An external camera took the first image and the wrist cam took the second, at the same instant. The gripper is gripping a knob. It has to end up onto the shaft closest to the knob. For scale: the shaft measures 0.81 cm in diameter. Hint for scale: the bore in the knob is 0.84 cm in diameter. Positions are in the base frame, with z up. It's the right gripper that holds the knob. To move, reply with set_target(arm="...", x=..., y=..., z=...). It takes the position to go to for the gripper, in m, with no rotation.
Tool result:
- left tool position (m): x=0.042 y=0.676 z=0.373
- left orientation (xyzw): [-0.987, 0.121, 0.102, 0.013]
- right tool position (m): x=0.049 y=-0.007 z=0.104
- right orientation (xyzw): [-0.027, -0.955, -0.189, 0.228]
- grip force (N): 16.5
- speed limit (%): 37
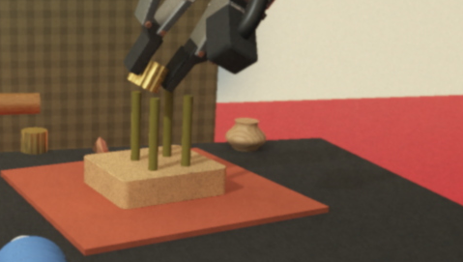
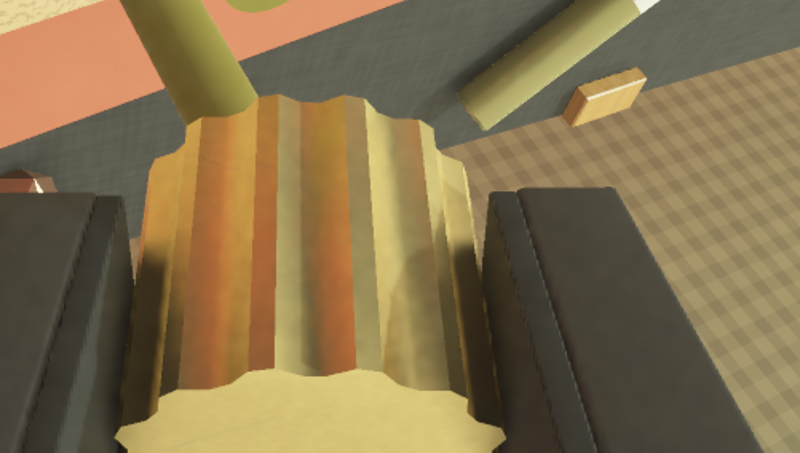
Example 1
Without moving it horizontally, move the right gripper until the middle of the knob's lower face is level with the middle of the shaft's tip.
set_target(arm="right", x=0.049, y=-0.007, z=0.097)
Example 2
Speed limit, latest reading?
37%
